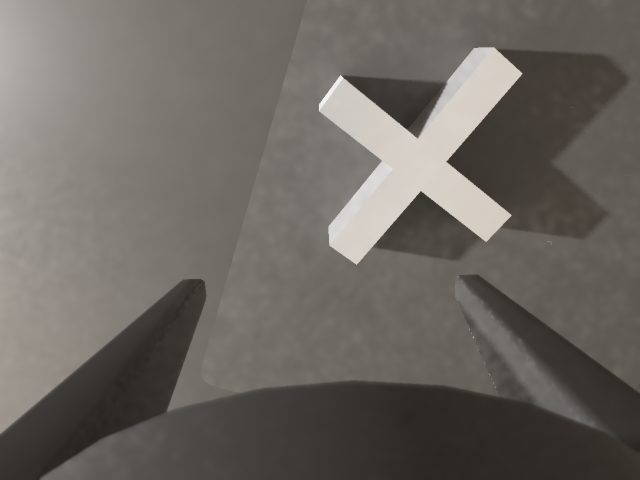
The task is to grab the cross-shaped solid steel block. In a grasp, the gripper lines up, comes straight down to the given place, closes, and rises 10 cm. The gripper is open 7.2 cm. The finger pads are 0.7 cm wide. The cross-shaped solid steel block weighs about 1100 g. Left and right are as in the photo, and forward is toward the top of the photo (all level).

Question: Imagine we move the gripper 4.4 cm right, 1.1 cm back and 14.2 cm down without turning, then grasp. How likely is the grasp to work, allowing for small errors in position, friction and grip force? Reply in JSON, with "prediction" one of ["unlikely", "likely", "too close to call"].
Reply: {"prediction": "unlikely"}

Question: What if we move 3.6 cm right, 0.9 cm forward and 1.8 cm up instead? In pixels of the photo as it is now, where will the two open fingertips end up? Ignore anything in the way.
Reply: [331, 291] and [623, 286]

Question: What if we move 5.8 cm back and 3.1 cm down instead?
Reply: [236, 382] and [418, 380]
